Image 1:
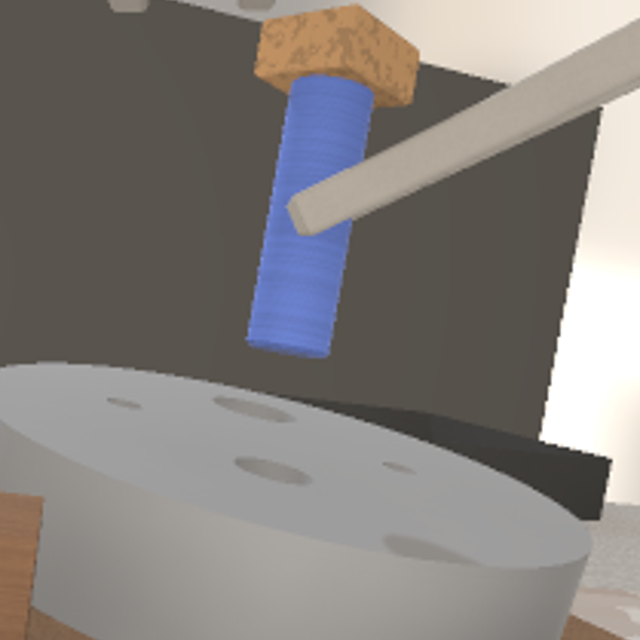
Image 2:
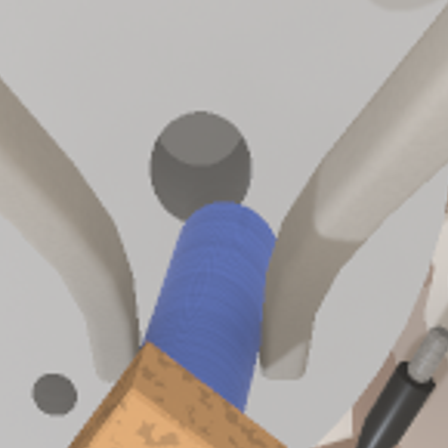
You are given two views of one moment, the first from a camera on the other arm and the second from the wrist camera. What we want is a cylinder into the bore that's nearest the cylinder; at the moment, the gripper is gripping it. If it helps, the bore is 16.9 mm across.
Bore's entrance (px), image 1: (273, 470)

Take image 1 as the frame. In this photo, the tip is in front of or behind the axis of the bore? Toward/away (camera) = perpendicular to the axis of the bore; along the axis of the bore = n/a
In front
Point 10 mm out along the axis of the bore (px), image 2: (201, 194)
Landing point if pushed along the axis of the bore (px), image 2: (225, 192)
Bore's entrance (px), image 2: (200, 170)
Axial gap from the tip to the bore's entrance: 24.4 mm

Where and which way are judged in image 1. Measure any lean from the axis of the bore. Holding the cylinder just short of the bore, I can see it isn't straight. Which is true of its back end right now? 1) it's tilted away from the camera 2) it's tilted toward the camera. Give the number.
1

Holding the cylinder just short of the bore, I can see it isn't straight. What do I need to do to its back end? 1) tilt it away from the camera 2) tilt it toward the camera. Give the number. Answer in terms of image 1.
2

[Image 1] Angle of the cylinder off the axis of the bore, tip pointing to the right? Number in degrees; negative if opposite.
5

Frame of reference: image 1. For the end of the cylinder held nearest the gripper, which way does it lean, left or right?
left
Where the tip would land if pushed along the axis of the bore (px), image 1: (255, 470)
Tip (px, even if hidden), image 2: (228, 254)
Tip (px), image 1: (286, 351)
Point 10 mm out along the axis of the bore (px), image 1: (286, 423)

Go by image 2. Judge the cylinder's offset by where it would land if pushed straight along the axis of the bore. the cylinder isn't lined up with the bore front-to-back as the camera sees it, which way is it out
back, away from the camera

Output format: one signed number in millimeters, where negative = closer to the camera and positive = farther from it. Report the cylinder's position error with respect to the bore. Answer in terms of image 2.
3.5

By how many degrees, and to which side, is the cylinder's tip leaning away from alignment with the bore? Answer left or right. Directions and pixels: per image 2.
10 degrees, right

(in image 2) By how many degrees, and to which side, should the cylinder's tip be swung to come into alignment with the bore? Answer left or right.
10 degrees, left
